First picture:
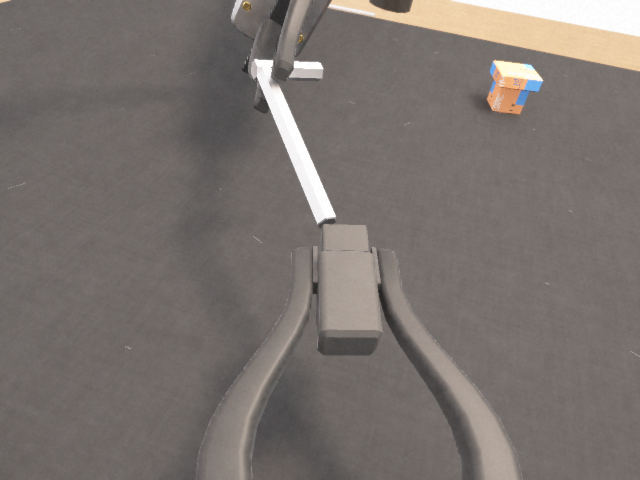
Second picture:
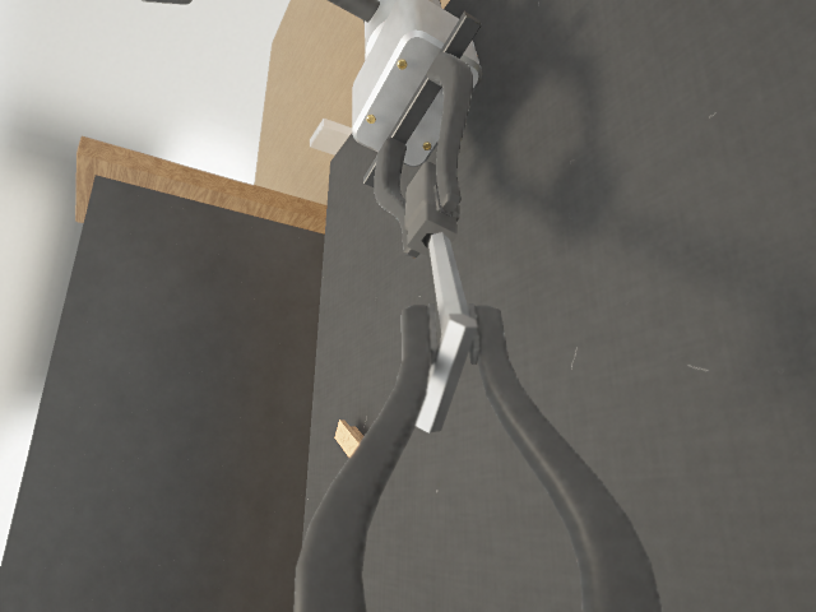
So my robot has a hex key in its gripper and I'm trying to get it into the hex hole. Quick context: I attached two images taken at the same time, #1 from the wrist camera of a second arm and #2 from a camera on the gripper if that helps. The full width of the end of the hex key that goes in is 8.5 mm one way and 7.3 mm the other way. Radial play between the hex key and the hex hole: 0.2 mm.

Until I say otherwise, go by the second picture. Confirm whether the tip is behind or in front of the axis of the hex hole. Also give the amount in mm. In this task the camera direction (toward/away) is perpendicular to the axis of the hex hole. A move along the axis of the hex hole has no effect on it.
In front, 4.5 mm
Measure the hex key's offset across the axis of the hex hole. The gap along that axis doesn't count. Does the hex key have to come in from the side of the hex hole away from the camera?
No
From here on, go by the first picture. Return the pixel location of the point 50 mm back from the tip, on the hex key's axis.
[285, 123]
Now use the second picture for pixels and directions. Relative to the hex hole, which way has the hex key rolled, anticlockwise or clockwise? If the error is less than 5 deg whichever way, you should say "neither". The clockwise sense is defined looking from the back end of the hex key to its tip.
Anticlockwise
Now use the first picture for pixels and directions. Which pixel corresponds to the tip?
[327, 223]
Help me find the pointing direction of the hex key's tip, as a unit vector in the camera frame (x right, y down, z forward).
[0.35, 0.85, -0.39]
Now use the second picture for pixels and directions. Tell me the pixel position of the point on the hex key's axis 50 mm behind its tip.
[448, 288]
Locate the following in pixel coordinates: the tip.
[439, 241]
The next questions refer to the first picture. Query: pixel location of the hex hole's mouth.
[342, 237]
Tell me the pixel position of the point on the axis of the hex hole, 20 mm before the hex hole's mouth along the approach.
[340, 196]
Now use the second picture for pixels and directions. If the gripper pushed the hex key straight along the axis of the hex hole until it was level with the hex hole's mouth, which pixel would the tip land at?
[439, 231]
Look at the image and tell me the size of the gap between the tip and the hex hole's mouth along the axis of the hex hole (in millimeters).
6.3 mm
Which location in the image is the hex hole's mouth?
[432, 240]
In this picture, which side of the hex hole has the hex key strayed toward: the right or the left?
It has strayed toward the right.
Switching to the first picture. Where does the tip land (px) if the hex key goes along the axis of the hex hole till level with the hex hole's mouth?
[328, 236]
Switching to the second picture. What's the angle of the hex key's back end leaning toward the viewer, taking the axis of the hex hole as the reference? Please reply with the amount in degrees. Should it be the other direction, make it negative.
22
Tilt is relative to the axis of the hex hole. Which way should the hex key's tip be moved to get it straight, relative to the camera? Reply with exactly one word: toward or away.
toward
